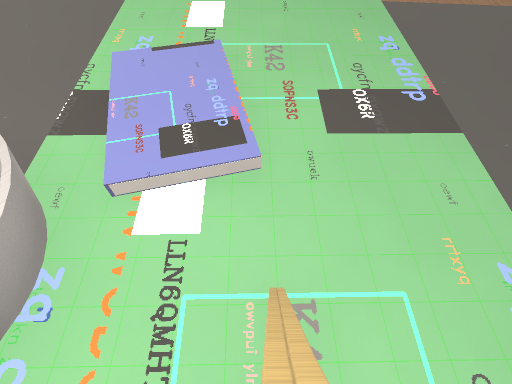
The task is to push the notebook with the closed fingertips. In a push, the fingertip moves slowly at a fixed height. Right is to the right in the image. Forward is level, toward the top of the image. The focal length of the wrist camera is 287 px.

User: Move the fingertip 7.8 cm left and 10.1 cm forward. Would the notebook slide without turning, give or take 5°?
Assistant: No.

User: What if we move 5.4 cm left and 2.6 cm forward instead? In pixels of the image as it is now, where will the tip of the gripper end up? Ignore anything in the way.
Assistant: (162, 237)

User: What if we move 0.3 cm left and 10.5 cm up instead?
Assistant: (302, 63)
